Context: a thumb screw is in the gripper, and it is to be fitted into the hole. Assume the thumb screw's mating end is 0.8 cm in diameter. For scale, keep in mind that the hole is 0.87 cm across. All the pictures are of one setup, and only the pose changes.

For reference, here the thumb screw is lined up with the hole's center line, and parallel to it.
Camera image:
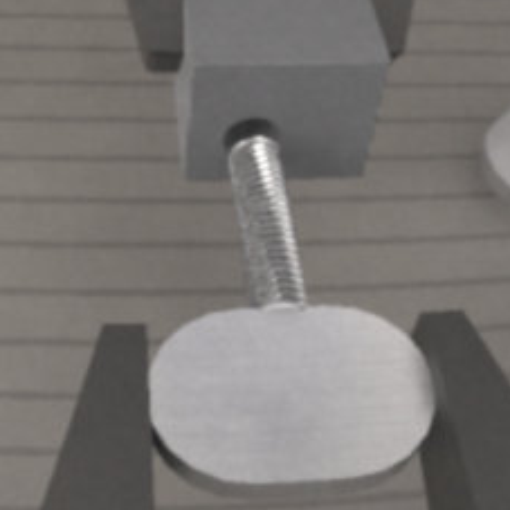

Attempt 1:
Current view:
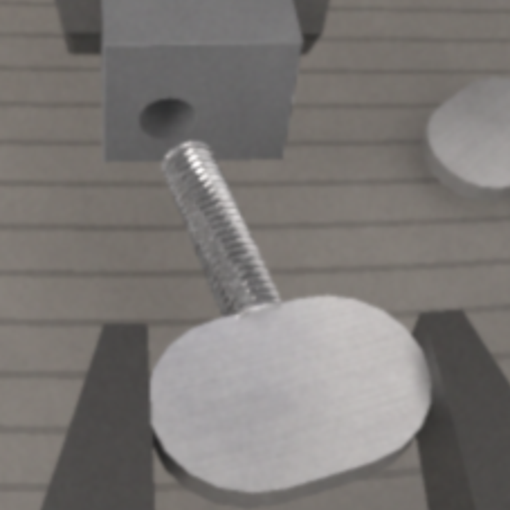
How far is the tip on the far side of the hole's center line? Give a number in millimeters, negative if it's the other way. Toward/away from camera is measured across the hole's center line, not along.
+0.6
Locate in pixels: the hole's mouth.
(167, 119)
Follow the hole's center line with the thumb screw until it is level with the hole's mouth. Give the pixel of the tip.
(183, 120)

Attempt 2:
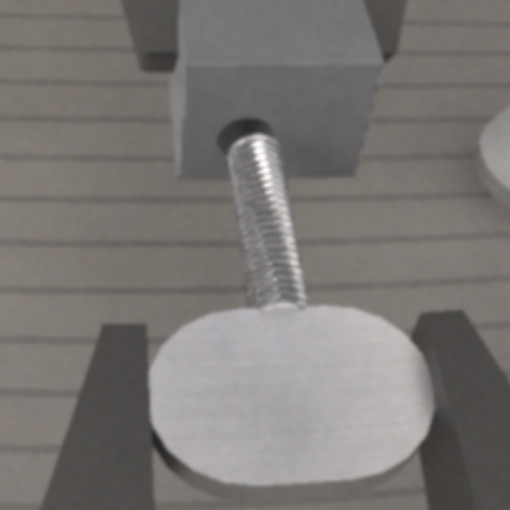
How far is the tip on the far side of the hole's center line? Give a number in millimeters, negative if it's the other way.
-1.5
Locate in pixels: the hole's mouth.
(245, 138)
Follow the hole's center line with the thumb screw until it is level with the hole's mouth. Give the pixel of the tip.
(250, 130)

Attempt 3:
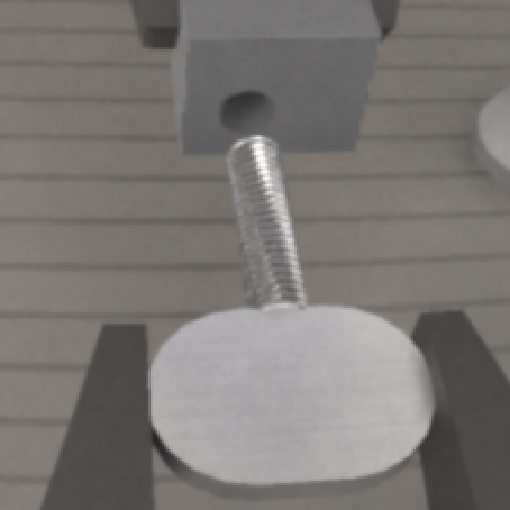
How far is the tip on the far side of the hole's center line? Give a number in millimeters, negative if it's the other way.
0.0
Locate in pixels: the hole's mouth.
(246, 112)
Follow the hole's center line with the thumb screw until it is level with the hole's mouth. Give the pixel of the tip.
(246, 112)

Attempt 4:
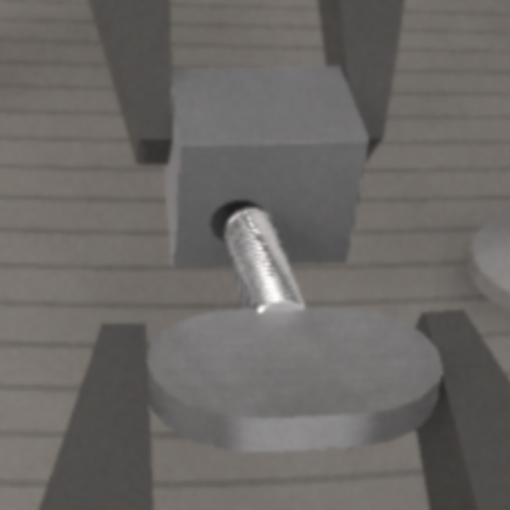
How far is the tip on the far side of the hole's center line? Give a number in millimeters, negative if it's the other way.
+1.0
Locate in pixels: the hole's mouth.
(238, 221)
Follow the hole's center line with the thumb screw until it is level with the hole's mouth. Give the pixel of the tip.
(248, 224)

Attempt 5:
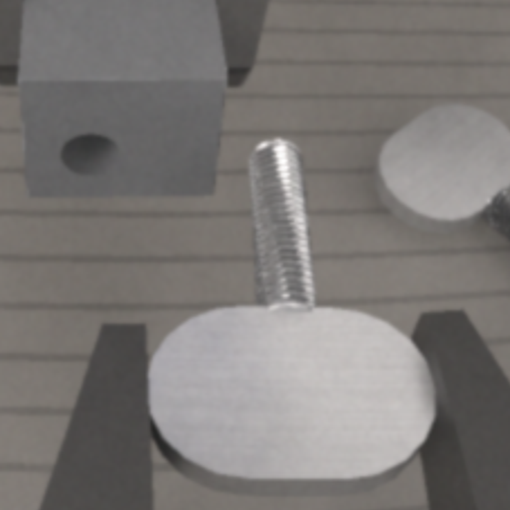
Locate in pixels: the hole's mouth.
(90, 155)
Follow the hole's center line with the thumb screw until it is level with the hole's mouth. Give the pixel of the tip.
(275, 155)
